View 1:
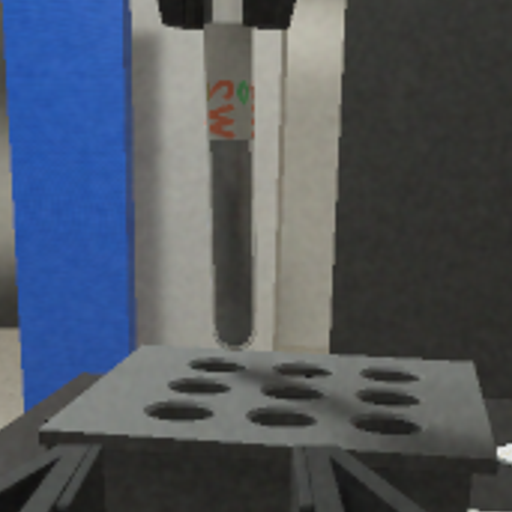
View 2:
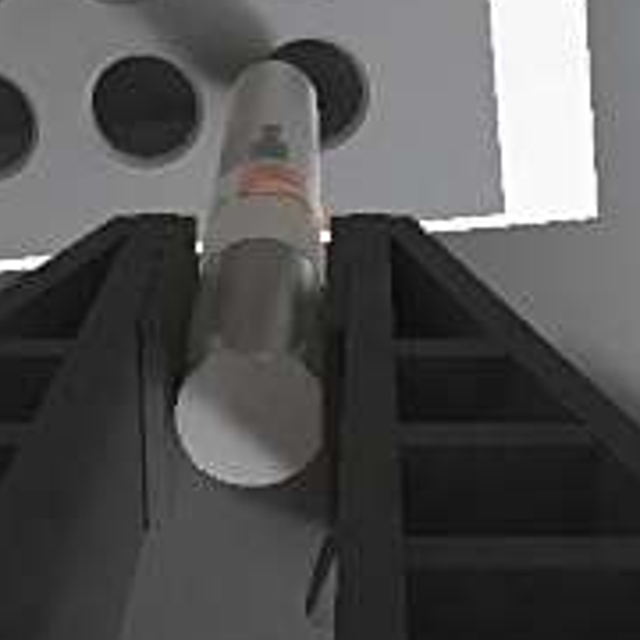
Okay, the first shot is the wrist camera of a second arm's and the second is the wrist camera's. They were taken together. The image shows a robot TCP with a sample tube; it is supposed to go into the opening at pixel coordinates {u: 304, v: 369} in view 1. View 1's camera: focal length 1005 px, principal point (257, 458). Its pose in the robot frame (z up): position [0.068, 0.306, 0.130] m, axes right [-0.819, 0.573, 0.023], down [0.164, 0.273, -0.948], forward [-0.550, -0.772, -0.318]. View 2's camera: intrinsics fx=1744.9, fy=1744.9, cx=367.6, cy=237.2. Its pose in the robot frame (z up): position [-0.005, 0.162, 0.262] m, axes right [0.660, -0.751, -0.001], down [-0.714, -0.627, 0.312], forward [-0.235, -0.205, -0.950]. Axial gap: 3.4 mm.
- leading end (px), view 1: (234, 350)
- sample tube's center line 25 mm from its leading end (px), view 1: (232, 223)
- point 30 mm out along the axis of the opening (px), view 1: (310, 217)
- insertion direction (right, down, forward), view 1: [-0.02, 0.95, 0.32]
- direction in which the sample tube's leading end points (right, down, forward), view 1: [0.01, 0.95, 0.31]
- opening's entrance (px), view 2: (142, 109)
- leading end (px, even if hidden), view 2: (273, 95)
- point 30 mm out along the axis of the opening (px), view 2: (101, 190)
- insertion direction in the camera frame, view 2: [0.00, -0.31, 0.95]
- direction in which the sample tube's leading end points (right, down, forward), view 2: [-0.04, -0.31, 0.95]
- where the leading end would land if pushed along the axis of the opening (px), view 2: (274, 87)
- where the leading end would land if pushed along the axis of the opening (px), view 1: (234, 366)

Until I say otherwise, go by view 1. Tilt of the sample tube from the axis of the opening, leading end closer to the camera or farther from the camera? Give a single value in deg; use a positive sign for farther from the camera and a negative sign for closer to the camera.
-1

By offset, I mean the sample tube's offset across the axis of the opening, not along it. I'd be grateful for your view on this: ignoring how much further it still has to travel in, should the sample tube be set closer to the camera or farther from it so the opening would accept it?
closer

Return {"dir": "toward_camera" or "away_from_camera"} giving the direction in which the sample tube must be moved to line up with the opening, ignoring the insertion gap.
{"dir": "toward_camera"}

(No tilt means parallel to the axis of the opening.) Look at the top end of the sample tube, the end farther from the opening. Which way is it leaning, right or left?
Left

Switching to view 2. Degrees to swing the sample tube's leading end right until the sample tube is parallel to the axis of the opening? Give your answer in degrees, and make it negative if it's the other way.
2
